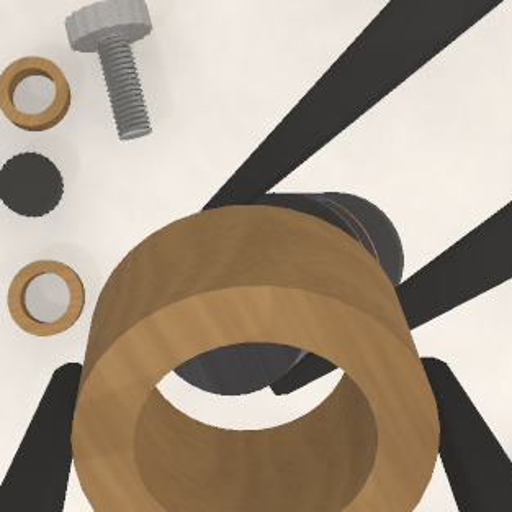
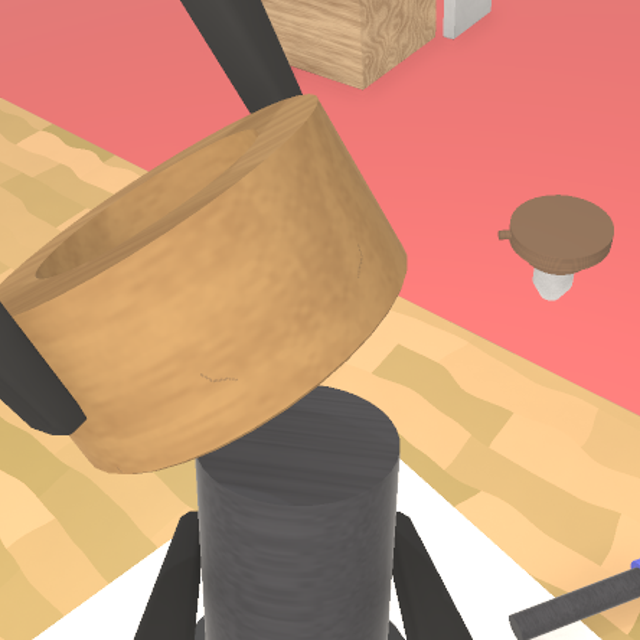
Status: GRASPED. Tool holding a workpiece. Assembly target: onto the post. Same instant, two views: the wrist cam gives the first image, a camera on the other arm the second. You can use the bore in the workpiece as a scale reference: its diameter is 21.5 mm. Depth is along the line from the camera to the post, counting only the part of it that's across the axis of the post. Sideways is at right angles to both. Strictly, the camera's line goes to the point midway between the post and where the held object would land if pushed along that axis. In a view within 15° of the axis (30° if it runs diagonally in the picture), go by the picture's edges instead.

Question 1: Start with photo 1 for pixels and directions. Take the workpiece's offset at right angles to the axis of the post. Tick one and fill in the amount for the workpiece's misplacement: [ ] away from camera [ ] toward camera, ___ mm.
Toward camera, 4 mm
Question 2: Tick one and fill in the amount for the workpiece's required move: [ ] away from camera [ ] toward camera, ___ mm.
Away from camera, 4 mm
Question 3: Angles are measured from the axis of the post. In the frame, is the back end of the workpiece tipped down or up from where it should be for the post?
down
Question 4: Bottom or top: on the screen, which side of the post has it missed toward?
bottom
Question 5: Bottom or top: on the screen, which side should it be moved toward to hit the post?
top
